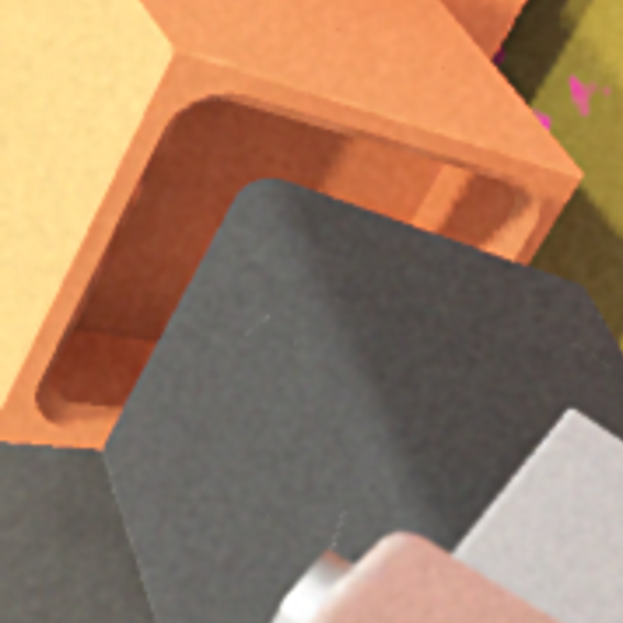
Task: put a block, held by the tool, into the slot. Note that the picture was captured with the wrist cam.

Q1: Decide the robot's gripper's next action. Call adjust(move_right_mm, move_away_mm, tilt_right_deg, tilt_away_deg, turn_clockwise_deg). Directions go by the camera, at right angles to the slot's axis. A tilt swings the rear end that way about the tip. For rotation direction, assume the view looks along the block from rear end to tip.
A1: adjust(0.0, 0.0, 7, 8, 0)
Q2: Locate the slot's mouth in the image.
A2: [305, 299]
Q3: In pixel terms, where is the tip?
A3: [358, 371]
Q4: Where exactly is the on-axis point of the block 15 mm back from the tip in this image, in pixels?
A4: [401, 466]
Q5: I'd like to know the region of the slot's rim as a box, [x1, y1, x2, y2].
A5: [46, 102, 535, 446]
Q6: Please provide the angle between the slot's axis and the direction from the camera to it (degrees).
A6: 46
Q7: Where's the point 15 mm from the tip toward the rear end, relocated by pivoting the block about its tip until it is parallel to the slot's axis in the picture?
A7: [428, 469]
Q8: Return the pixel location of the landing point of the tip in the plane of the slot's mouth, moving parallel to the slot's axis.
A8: [306, 298]
